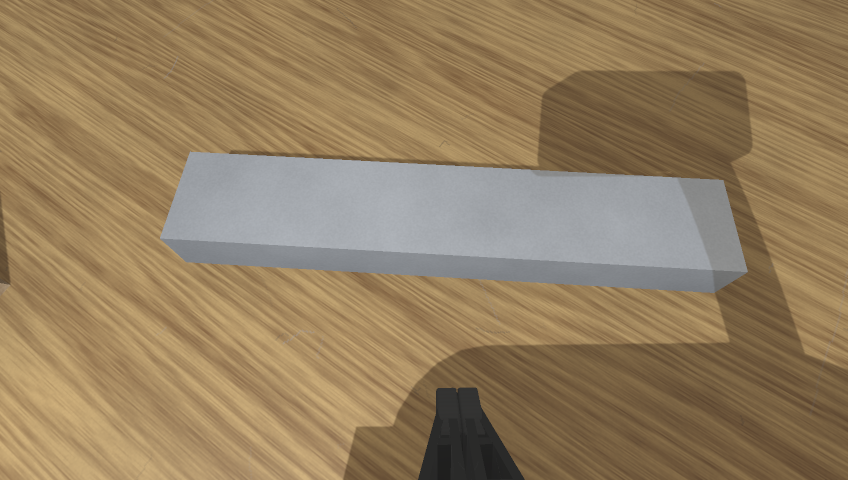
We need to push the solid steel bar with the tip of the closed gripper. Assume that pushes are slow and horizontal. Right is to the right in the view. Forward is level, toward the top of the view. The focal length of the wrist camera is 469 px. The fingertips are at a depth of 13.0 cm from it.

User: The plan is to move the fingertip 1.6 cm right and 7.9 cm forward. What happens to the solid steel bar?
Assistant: It slides, and turns counterclockwise by about 25° (seen from above).

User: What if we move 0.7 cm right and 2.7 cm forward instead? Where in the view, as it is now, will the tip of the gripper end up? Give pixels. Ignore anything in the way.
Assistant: (476, 312)
